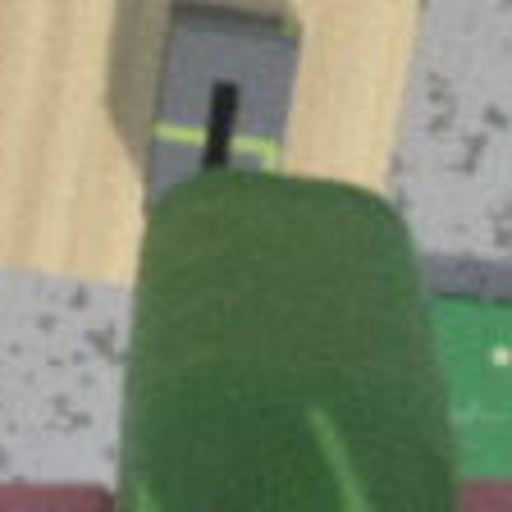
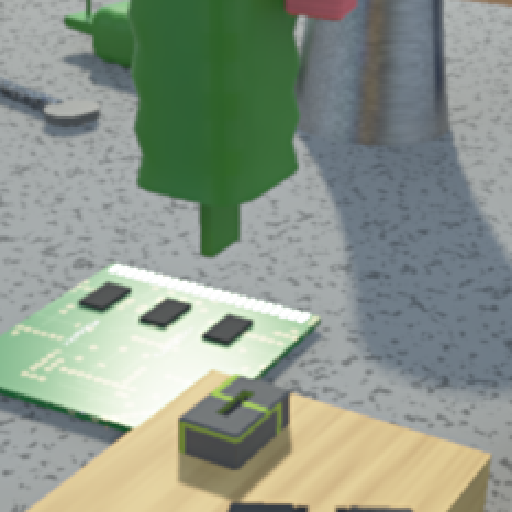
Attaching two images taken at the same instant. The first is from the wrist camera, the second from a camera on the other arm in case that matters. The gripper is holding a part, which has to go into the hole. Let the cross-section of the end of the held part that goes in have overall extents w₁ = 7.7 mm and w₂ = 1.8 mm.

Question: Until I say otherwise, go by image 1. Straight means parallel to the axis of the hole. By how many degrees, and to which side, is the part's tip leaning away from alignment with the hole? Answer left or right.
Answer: 2 degrees, left
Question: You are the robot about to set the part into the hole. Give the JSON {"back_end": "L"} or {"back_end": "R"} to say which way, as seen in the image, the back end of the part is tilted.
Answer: {"back_end": "R"}
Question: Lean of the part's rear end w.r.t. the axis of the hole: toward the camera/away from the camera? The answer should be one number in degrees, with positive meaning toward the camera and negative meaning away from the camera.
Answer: 1
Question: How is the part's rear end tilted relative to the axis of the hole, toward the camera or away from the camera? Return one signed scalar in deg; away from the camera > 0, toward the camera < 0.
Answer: -1
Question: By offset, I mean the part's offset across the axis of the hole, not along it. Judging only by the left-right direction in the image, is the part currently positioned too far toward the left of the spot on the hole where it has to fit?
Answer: No
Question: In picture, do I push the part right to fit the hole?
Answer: No
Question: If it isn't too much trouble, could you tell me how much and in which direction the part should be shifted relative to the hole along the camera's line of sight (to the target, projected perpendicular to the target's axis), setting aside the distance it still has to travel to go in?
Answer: 1.7 mm toward the camera
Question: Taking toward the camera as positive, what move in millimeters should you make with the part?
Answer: 1.7 mm
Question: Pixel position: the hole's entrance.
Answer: [219, 133]
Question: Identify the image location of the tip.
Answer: [263, 270]
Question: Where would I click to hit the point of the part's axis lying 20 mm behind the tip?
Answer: [271, 393]
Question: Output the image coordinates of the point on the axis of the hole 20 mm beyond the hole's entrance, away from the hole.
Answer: [214, 229]
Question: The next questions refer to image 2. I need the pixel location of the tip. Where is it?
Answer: [220, 247]
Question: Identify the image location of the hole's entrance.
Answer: [235, 402]
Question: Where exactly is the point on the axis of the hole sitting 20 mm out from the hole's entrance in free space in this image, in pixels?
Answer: [238, 275]
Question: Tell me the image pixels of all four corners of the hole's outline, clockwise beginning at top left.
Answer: [215, 412], [243, 389], [255, 393], [227, 416]
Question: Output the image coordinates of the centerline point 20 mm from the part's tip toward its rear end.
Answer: [217, 103]
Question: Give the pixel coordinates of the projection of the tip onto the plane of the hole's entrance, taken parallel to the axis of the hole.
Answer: [218, 392]
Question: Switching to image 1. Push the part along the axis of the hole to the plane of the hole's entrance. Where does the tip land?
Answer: [264, 156]
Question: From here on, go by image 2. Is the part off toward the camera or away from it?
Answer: away
